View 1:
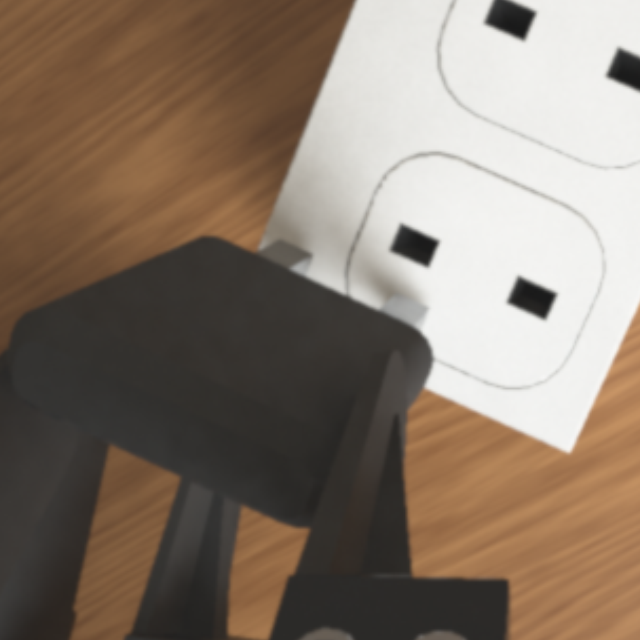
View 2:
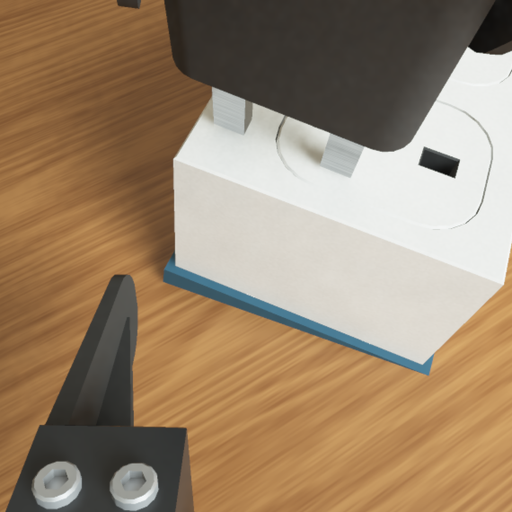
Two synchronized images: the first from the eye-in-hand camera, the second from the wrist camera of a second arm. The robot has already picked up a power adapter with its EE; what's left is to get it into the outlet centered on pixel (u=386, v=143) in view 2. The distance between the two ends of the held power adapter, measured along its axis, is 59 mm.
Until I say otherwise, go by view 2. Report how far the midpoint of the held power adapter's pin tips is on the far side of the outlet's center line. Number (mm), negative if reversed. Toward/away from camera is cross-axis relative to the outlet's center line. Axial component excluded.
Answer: -9

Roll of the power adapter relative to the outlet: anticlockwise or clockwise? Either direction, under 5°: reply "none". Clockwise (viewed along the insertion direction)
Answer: none

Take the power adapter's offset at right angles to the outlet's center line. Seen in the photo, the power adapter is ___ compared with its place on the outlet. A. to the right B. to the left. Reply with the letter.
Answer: B

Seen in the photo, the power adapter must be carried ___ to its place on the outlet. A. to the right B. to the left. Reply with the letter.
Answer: A

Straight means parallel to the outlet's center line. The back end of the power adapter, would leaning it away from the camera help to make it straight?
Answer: Yes

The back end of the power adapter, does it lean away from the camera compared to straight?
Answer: No

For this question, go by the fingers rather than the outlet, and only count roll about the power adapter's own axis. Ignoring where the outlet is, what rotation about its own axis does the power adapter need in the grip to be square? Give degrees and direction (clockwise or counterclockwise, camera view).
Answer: 22° counterclockwise

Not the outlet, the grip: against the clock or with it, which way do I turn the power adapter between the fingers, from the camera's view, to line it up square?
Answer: against
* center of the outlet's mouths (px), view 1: (473, 271)
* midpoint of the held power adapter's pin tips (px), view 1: (352, 282)
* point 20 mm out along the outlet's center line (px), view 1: (452, 278)
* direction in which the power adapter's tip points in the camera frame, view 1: [0.16, -0.32, 0.94]
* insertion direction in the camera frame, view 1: [0.08, -0.11, 0.99]
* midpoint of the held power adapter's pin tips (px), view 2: (285, 143)
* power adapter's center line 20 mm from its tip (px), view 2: (296, 82)
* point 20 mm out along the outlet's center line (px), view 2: (421, 64)
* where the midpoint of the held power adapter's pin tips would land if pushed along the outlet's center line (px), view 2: (284, 146)
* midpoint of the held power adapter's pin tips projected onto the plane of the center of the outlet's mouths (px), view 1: (354, 282)
